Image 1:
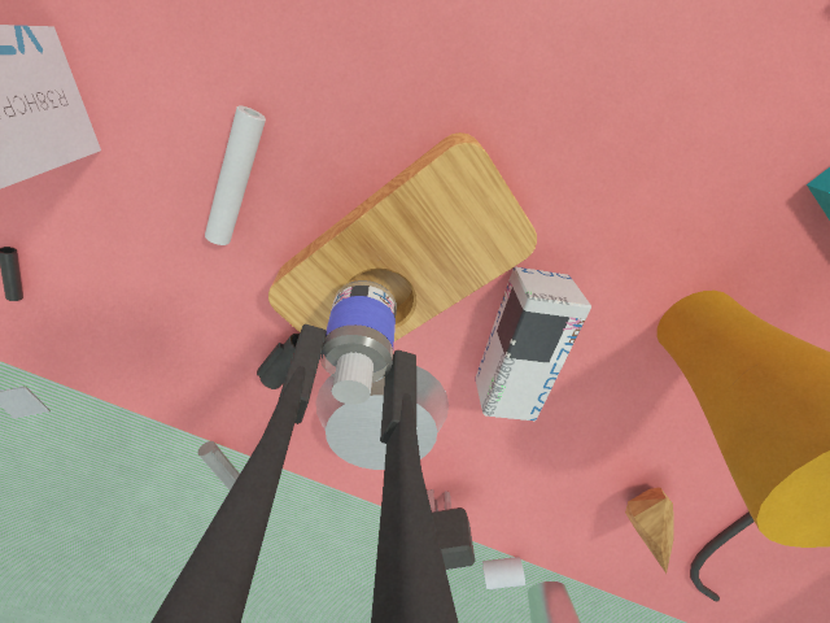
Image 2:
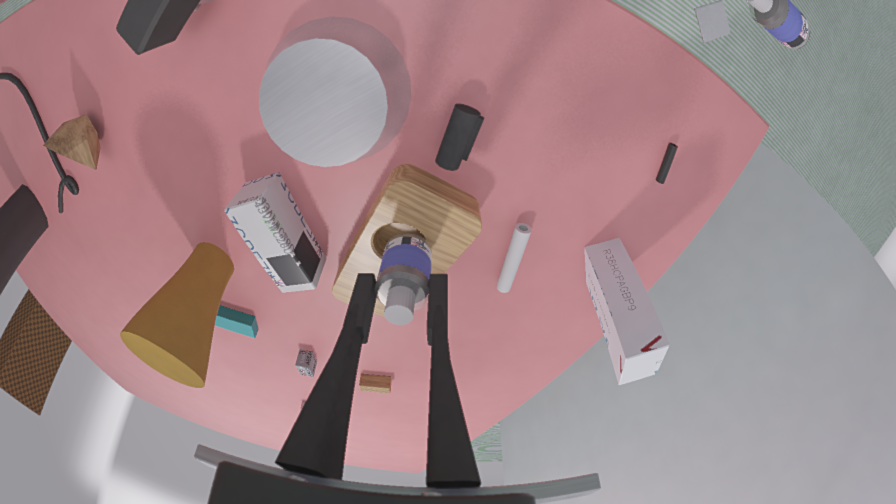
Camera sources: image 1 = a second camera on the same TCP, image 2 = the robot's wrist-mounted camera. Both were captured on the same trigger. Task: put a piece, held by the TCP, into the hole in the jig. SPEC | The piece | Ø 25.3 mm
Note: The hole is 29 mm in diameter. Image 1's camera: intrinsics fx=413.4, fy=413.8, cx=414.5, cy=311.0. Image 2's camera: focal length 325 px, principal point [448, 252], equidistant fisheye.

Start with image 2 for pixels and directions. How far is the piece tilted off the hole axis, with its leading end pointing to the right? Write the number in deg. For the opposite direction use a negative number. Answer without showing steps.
+1.5

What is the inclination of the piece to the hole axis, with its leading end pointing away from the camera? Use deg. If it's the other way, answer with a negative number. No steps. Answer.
+7.2

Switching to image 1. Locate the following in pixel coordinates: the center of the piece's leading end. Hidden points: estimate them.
[365, 302]

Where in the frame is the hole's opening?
[379, 301]

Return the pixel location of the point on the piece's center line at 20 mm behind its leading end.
[360, 336]

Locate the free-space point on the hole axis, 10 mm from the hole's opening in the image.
[378, 314]

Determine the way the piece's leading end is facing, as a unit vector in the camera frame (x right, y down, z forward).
[0.01, -0.65, 0.76]

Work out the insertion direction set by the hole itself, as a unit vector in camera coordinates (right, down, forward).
[-0.03, -0.55, 0.83]

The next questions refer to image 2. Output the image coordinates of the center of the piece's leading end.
[408, 250]

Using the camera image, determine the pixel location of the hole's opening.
[398, 245]

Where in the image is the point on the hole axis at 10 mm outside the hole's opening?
[396, 258]

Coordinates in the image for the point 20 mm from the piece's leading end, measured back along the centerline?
[404, 275]

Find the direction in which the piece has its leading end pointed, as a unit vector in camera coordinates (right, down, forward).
[0.00, -0.59, 0.81]

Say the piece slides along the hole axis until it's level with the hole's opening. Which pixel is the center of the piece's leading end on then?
[409, 245]

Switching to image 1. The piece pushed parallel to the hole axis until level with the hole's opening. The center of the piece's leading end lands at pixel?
[366, 296]
